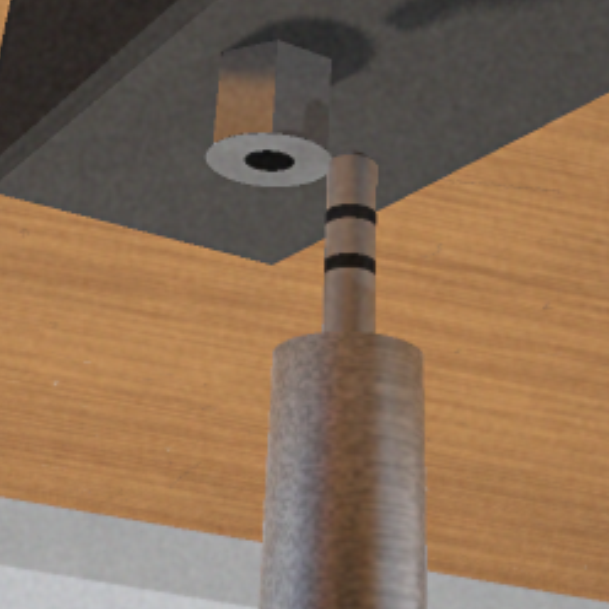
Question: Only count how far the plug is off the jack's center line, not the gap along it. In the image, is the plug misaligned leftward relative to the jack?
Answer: No
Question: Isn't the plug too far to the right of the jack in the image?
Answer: Yes
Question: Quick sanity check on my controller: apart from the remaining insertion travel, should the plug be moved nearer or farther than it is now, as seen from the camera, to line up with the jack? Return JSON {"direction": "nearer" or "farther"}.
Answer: {"direction": "farther"}
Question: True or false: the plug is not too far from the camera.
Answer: True
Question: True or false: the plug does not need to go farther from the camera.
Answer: False
